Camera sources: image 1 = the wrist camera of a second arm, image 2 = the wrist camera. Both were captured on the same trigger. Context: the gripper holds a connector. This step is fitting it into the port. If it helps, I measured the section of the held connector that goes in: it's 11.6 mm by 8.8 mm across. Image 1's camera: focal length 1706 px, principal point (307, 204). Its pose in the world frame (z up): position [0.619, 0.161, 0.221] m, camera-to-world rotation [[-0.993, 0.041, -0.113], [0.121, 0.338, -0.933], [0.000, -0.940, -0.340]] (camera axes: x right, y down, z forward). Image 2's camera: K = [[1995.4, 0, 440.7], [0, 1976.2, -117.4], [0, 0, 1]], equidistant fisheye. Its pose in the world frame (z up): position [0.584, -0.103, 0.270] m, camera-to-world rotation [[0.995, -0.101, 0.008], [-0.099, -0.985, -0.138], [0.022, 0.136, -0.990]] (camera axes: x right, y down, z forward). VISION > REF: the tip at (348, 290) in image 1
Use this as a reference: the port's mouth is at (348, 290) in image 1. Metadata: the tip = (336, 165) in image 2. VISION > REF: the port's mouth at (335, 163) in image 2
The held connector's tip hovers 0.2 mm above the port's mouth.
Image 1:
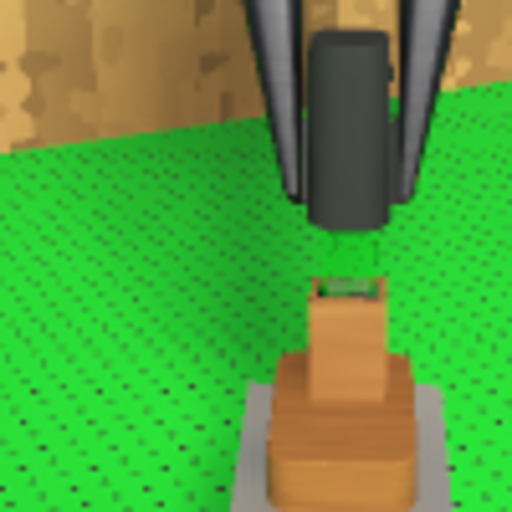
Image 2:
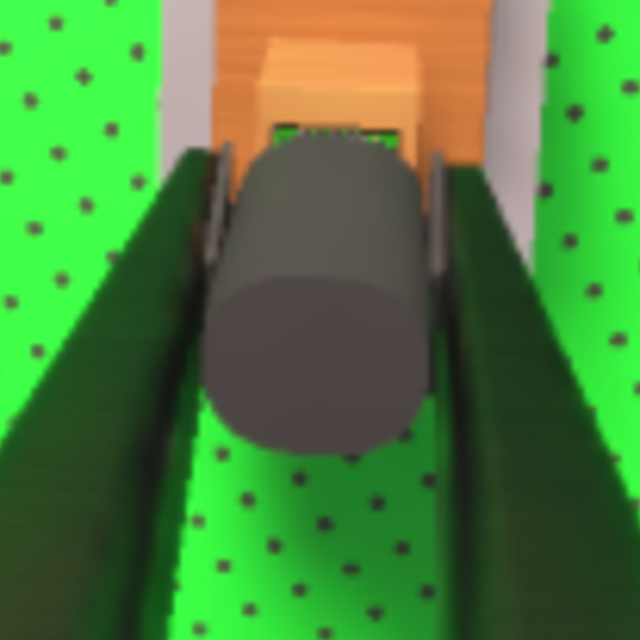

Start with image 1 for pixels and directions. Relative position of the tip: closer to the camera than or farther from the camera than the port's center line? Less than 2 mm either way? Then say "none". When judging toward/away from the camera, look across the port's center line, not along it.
none

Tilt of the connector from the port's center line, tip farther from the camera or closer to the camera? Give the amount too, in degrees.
0°
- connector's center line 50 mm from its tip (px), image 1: (350, 50)
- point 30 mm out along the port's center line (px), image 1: (350, 150)
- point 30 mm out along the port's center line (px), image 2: (324, 264)
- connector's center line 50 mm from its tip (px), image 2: (316, 354)
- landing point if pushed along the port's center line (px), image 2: (336, 164)
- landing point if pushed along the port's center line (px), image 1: (348, 290)

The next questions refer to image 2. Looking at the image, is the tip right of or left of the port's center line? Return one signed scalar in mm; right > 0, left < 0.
0.1
